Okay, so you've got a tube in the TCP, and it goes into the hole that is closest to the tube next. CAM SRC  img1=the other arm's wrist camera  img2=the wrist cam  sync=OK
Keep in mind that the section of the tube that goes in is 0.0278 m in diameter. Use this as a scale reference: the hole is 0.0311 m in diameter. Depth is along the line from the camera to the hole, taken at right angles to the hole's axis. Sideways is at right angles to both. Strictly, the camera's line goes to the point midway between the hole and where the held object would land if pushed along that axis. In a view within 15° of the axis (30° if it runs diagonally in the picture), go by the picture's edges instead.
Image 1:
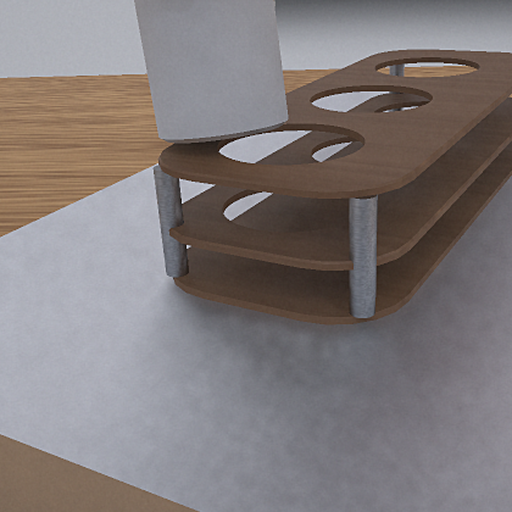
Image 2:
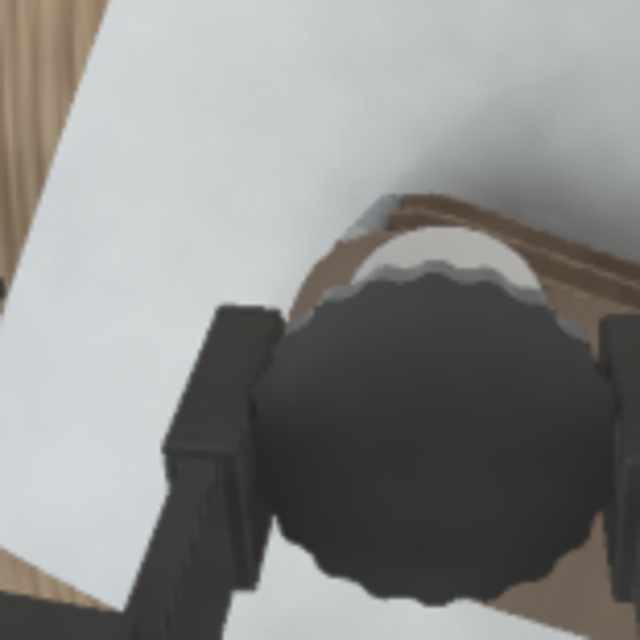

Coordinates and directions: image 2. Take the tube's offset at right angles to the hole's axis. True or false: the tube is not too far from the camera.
True
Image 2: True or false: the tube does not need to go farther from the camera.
False
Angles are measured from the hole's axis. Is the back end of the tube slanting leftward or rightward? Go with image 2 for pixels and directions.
It slants rightward.
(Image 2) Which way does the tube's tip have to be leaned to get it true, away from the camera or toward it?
Toward
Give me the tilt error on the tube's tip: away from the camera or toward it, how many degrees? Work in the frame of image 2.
Away from the camera, 8.1°
